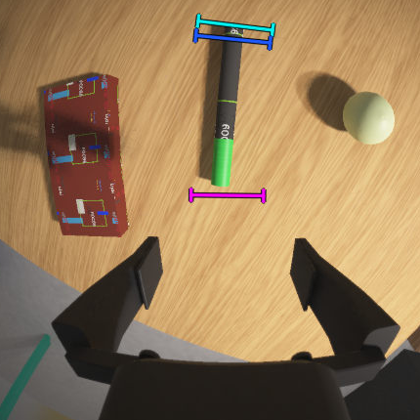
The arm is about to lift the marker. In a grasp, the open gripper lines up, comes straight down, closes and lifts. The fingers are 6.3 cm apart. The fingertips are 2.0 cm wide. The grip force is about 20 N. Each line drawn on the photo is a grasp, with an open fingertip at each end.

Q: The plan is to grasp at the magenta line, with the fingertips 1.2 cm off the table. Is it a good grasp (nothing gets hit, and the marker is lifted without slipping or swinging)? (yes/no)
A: no
